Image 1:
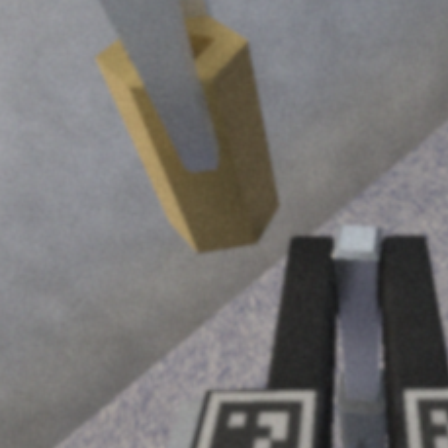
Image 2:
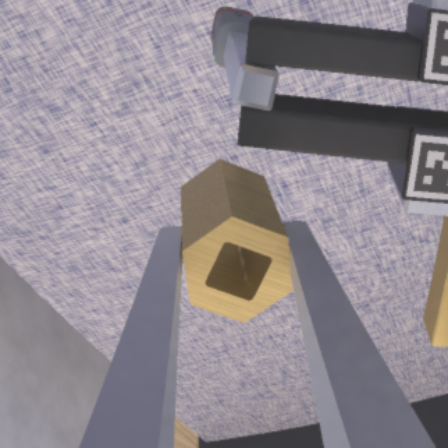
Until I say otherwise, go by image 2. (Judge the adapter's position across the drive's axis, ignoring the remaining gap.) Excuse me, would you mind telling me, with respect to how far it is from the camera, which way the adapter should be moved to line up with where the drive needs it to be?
Nearer the camera

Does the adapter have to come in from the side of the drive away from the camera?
Yes

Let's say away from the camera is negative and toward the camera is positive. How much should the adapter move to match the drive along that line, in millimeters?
+25.1 mm

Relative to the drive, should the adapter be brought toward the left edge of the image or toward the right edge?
It should be brought toward the right edge.

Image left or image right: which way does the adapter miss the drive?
Image left

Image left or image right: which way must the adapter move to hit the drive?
Image right

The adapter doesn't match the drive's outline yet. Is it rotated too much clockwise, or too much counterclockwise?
It's rotated too much clockwise.

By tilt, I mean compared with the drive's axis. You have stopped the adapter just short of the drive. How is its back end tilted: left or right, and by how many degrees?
Right, 2°
